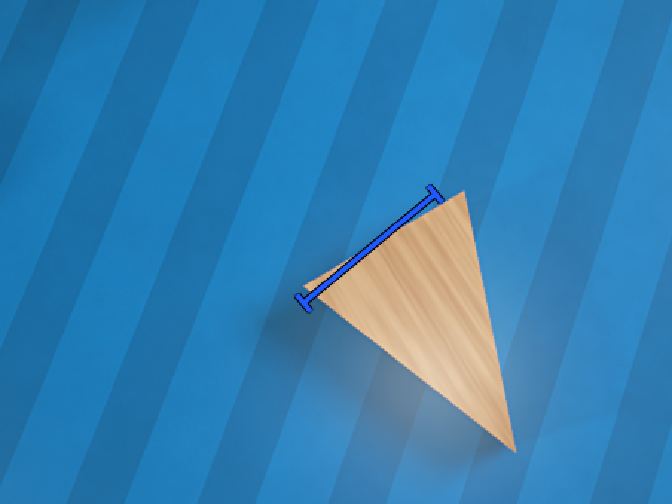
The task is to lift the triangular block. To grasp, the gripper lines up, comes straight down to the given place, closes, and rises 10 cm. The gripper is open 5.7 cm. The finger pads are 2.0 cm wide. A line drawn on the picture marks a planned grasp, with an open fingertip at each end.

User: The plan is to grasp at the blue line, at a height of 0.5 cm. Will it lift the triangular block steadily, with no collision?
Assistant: No.
